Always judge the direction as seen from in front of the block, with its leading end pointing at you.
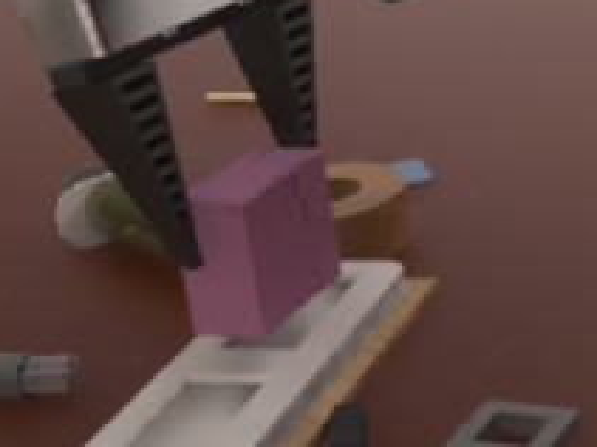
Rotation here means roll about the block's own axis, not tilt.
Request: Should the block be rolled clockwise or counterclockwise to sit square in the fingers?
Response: counterclockwise
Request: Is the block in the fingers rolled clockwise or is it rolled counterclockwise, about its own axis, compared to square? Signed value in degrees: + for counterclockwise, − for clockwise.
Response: -10
